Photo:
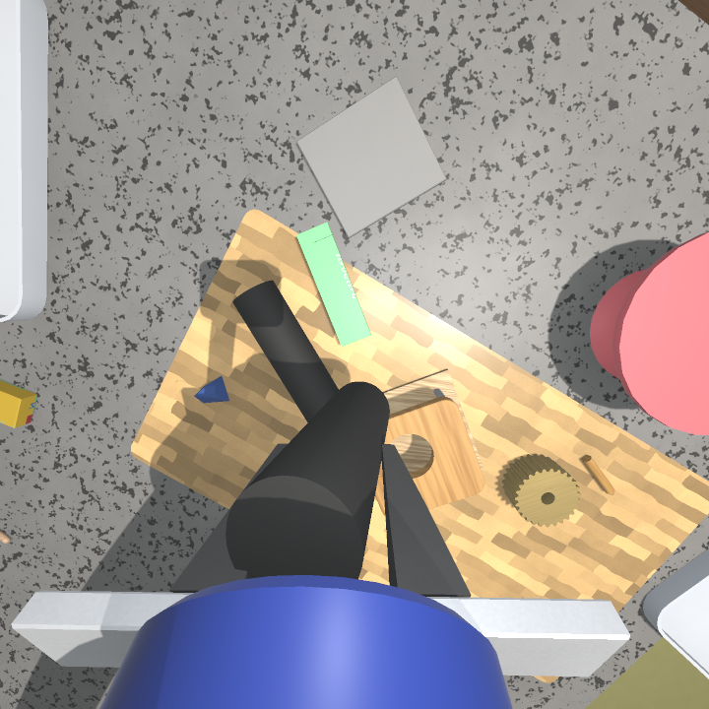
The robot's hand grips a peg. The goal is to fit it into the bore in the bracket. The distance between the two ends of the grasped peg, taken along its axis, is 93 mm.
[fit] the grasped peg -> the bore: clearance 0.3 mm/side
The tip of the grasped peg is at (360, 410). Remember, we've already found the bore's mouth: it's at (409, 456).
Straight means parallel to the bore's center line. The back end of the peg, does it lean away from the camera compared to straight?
No
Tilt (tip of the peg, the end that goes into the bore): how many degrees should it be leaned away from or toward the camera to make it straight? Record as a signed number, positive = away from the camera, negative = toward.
-5°
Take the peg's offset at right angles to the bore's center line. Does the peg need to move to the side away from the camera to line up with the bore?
Yes
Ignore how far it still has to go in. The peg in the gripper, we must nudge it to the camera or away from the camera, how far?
Away from the camera, 46.5 mm.
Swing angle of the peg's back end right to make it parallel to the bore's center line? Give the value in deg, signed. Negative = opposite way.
7
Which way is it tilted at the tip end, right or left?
right
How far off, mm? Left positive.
23.3 mm
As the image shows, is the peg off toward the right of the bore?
No
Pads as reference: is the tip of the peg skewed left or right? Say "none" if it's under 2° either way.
right
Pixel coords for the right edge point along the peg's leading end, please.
(389, 407)
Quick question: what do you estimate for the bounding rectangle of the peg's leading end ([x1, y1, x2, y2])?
[331, 381, 389, 438]
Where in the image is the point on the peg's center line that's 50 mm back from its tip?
(338, 453)
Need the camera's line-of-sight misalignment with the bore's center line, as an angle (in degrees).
30°
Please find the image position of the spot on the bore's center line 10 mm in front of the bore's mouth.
(412, 465)
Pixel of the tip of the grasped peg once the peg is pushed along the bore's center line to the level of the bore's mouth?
(361, 390)
